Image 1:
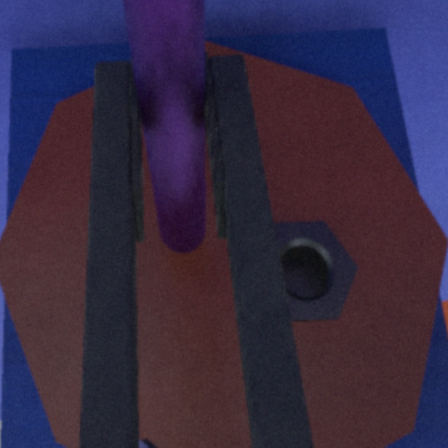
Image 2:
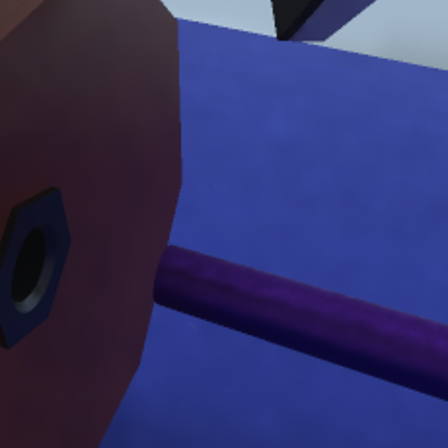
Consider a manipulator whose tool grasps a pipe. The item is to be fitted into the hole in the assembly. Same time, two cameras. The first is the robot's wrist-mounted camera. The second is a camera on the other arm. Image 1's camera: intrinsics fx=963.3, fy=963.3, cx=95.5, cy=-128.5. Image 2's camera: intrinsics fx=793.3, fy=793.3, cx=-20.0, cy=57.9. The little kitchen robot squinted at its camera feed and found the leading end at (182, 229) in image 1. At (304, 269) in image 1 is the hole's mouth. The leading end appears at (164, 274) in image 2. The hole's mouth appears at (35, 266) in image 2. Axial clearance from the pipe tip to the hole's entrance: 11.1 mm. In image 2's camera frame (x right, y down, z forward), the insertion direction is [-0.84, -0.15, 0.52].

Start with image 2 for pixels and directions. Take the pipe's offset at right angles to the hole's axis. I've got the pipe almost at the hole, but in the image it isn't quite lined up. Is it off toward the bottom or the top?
top
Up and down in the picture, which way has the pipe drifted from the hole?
Up
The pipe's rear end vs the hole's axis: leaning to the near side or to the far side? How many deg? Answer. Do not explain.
0°
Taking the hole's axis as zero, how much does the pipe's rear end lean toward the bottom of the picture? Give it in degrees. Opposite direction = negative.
1
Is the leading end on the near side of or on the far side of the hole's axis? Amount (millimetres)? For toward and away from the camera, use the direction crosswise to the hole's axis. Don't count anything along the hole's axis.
Far side, 28.0 mm
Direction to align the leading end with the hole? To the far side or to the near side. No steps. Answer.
Near side
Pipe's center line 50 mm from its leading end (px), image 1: (176, 160)
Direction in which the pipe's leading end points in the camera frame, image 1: [0.09, 0.56, 0.82]
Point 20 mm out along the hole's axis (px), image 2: (164, 308)
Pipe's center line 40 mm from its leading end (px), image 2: (426, 356)
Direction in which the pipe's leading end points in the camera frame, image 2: [-0.84, -0.16, 0.52]
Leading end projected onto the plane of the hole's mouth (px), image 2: (104, 256)
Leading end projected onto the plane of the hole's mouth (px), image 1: (183, 240)
